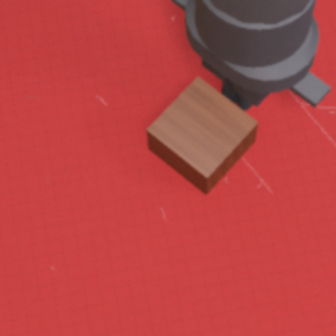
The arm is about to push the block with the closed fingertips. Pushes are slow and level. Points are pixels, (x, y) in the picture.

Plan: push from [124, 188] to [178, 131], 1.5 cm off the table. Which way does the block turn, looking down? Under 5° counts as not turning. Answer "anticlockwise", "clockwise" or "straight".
clockwise
